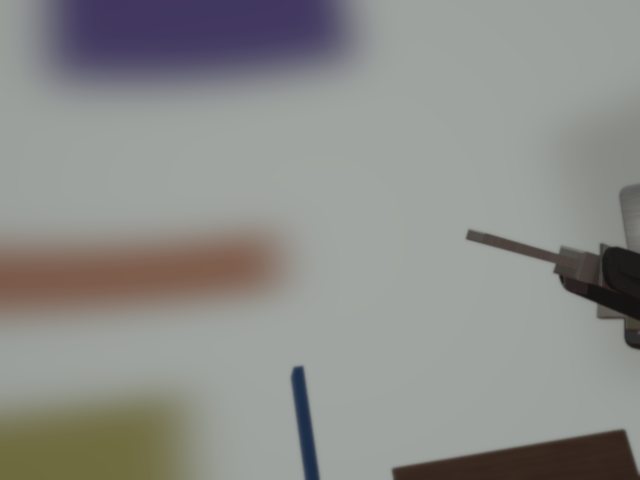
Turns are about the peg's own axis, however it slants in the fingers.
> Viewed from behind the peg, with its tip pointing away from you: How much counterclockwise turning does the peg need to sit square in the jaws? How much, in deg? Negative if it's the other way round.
-18

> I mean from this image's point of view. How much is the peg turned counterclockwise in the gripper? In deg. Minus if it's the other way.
-18

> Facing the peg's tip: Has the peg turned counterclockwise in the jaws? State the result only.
no

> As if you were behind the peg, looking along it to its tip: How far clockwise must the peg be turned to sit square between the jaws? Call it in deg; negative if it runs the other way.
+18
